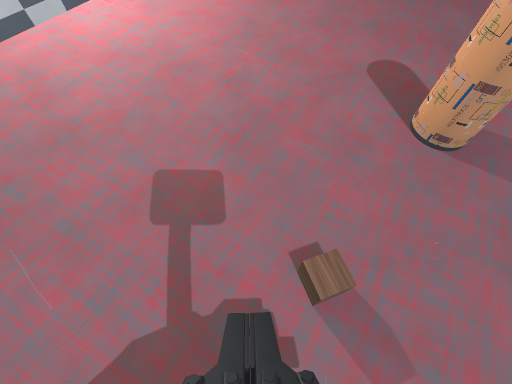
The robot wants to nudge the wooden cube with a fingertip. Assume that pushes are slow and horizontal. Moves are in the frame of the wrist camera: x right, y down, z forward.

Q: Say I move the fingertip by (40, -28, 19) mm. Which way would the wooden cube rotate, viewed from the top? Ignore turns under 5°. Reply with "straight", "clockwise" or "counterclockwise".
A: clockwise

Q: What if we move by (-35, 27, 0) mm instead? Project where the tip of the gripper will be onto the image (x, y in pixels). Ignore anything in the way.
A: (188, 368)
